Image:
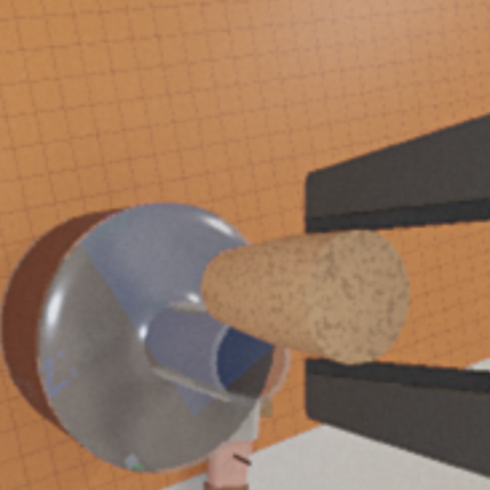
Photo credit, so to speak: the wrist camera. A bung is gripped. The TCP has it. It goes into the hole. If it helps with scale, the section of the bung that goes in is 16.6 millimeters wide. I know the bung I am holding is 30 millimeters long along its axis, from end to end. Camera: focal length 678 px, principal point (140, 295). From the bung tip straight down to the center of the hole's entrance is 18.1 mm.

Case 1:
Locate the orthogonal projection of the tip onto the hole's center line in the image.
(308, 373)
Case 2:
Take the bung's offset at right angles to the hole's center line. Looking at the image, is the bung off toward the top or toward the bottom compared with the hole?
It's off toward the top of the image.
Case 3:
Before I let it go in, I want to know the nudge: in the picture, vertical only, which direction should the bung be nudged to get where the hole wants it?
Down
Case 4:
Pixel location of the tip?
(234, 287)
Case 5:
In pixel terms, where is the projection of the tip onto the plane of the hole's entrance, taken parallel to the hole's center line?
(183, 282)
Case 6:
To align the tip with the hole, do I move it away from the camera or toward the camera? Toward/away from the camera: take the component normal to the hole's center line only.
away
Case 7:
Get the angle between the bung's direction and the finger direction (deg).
13.0
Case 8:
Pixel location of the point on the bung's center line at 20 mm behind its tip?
(310, 293)
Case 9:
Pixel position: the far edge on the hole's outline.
(285, 364)
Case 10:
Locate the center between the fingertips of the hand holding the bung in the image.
(313, 295)
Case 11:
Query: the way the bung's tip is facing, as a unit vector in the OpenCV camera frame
[-0.42, -0.06, 0.91]
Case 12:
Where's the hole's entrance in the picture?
(251, 359)
